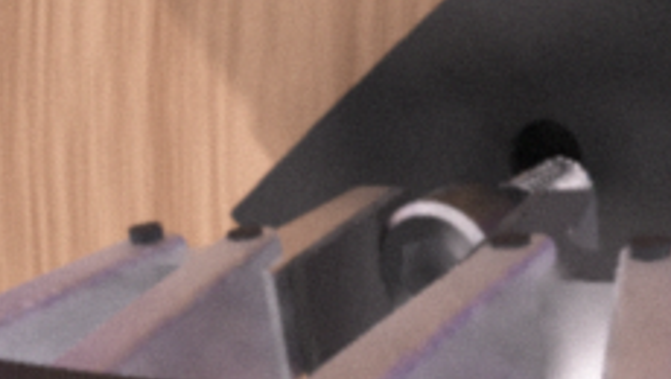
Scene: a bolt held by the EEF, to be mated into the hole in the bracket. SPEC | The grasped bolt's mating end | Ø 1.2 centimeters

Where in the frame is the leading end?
[563, 193]
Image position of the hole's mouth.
[544, 156]
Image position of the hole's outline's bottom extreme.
[546, 193]
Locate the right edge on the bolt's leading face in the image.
[595, 195]
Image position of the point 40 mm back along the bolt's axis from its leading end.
[434, 274]
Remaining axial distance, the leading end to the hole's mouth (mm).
Unclear when looking along the axis: probably 0 to 18 mm. A look from the side would help.
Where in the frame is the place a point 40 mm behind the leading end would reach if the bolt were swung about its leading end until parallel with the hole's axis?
[518, 261]
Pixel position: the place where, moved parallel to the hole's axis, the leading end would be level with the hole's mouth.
[568, 185]
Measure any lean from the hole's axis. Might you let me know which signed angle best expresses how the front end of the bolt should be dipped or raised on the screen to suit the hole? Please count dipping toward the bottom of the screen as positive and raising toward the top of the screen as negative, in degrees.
+3°
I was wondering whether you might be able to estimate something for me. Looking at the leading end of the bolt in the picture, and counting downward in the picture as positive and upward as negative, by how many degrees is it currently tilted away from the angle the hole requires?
-3°
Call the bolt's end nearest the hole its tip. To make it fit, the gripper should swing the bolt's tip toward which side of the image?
Left
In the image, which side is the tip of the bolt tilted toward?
Right
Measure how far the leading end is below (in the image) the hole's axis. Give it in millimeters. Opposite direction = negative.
4.9
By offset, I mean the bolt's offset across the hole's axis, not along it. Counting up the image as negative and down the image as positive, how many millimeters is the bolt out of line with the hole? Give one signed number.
+4.9 mm
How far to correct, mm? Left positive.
3.7 mm
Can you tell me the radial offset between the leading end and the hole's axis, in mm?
6.1 mm
